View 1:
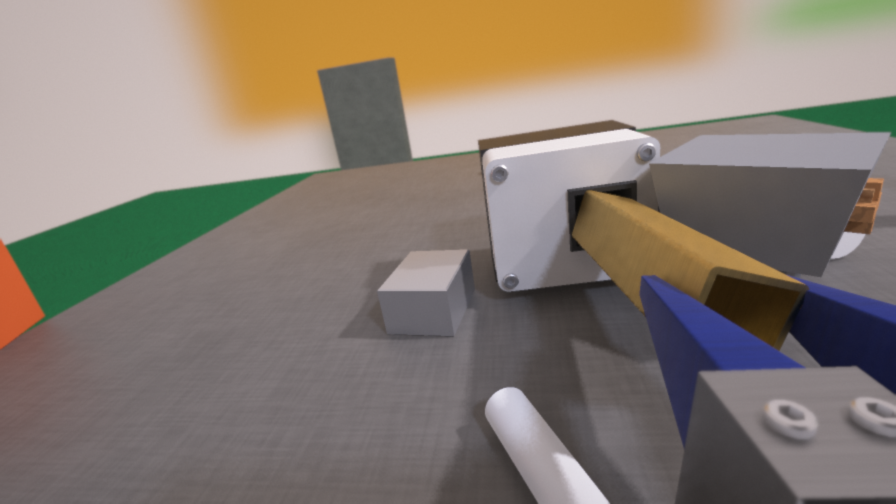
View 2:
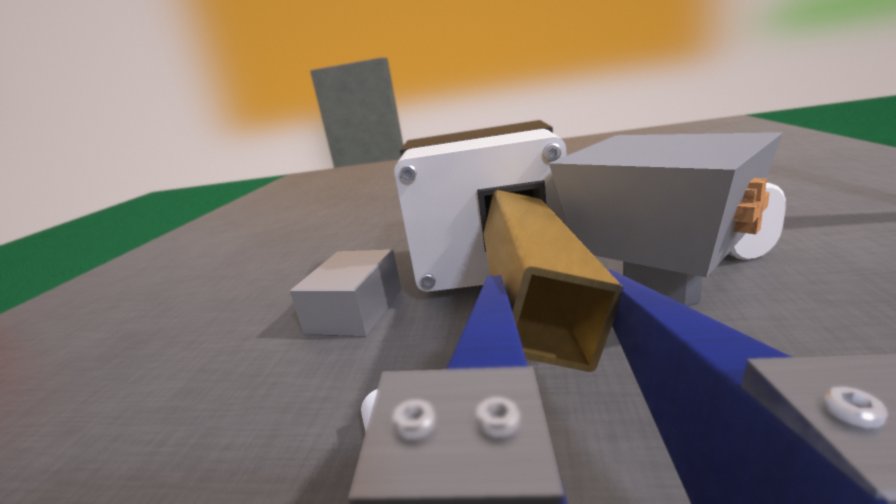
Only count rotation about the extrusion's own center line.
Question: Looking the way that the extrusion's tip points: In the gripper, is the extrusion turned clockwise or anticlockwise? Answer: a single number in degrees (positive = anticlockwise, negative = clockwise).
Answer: -16
